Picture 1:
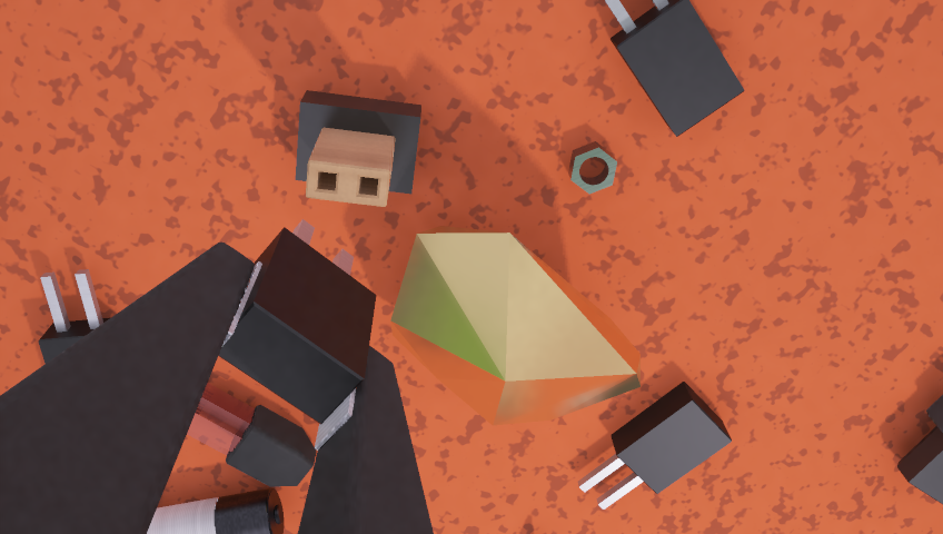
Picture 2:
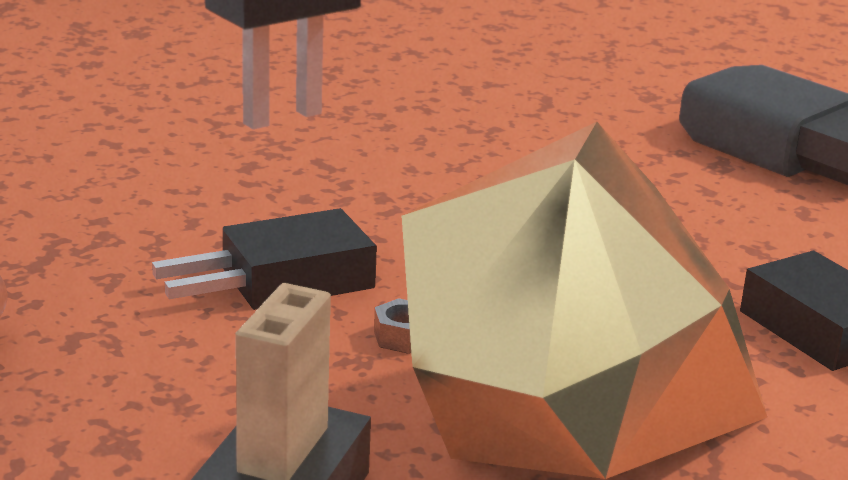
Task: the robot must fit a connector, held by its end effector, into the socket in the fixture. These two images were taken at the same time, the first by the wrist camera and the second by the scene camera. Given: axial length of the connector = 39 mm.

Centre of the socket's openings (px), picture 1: (347, 184)
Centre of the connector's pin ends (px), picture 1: (324, 243)
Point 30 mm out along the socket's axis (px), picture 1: (330, 246)
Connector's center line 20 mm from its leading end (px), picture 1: (308, 298)
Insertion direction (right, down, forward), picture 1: [-0.03, -0.42, 0.91]
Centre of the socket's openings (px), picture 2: (284, 311)
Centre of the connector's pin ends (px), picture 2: (282, 118)
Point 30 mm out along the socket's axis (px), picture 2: (285, 107)
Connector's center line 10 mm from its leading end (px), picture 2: (283, 44)
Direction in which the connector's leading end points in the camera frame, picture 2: [-0.05, 0.89, 0.45]
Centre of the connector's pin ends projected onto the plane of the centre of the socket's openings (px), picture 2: (281, 315)
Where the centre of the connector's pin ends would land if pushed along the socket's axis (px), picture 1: (341, 184)
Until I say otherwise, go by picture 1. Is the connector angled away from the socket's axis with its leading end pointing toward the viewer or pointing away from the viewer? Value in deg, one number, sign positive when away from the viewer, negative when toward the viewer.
0
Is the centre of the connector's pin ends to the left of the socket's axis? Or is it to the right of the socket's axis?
Left
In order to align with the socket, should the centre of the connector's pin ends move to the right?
Yes
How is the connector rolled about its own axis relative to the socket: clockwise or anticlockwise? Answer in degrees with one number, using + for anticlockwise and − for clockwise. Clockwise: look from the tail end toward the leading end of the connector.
-33
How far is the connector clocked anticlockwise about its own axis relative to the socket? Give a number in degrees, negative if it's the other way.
-33
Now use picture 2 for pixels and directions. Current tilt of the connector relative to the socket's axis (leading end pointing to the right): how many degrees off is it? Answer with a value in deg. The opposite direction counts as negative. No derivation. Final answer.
0
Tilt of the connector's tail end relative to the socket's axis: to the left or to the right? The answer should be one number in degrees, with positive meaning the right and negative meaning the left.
0
